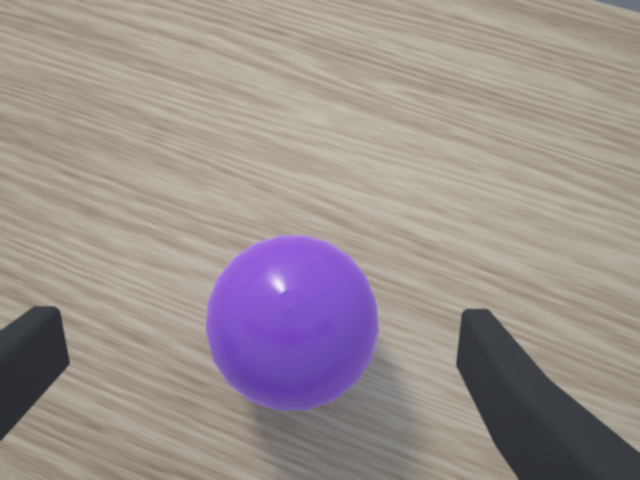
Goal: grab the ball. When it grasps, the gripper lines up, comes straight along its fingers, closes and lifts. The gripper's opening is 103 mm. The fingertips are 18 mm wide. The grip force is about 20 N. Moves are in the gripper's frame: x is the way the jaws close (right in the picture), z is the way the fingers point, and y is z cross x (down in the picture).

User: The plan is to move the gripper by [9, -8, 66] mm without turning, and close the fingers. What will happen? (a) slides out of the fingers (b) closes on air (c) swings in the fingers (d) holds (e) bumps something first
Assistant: a

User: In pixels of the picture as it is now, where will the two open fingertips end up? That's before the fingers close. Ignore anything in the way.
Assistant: [170, 232] and [435, 234]

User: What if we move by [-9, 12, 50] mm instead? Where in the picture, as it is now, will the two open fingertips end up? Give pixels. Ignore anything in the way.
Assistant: [116, 295] and [394, 297]

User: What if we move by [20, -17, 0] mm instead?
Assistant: [134, 277] and [545, 279]

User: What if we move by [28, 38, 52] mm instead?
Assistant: [219, 356] and [482, 357]

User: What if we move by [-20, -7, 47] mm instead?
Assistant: [74, 251] and [367, 252]

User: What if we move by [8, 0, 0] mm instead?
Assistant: [97, 337] and [490, 340]

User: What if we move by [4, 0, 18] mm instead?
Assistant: [109, 306] and [455, 308]

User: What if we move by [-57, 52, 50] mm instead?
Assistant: [8, 388] and [267, 389]
